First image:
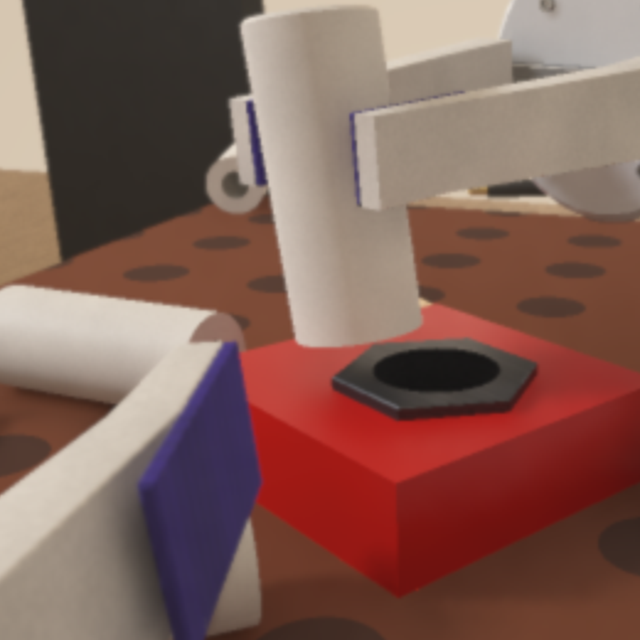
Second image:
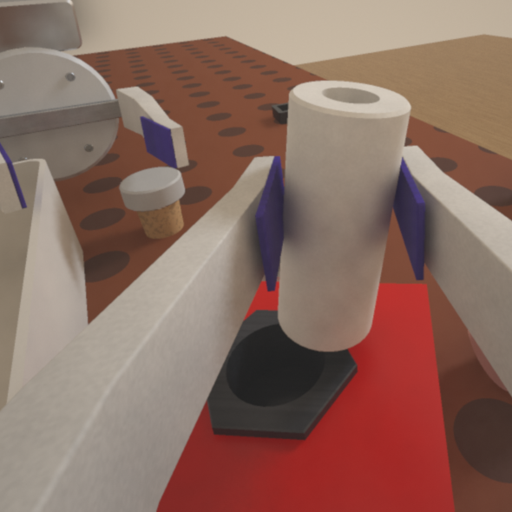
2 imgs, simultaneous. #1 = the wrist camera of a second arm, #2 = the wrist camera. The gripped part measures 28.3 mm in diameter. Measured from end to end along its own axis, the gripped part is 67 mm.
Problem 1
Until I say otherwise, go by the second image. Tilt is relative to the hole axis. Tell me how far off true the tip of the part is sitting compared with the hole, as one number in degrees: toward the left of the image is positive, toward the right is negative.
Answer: 9°

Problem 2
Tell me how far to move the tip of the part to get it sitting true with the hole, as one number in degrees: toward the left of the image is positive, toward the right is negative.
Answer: -9°

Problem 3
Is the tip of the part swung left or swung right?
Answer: It's swung left.

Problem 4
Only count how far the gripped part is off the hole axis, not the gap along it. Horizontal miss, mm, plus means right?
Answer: 16.1 mm

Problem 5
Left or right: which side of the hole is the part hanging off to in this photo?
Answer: right

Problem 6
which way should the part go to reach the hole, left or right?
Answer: left

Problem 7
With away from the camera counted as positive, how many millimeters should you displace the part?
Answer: -6.6 mm
